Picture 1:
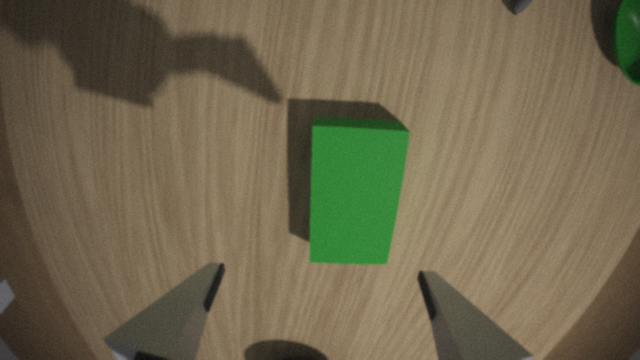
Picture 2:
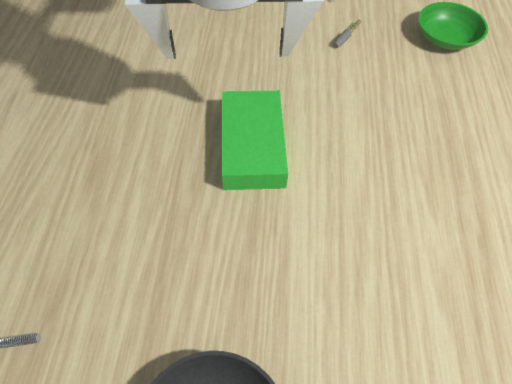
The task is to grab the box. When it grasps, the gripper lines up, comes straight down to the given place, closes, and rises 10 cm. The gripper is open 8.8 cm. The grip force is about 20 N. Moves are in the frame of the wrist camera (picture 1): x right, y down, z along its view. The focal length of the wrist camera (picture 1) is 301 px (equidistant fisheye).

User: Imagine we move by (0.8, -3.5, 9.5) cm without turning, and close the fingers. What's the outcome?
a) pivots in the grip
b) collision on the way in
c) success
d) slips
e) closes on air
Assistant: b

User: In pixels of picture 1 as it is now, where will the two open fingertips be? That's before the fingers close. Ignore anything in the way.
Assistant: (272, 186) and (389, 190)
